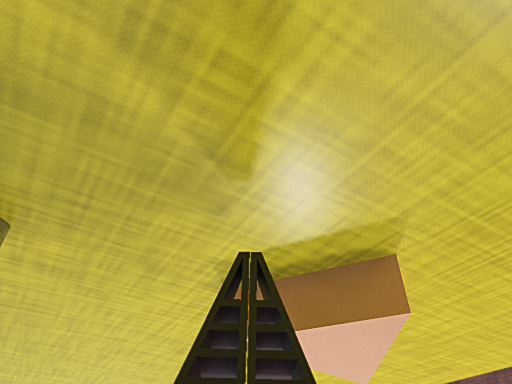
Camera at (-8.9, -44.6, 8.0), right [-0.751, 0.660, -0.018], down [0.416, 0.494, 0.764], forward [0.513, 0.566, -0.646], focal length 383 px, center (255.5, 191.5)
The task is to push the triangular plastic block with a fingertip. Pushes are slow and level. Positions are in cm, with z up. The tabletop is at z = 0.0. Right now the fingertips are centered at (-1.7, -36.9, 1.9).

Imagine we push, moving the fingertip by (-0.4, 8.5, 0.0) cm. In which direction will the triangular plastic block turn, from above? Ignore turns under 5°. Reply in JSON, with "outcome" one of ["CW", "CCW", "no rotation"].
{"outcome": "CW"}

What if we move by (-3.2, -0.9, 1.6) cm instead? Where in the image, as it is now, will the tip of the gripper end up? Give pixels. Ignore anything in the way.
(322, 264)

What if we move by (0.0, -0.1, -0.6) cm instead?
(247, 243)
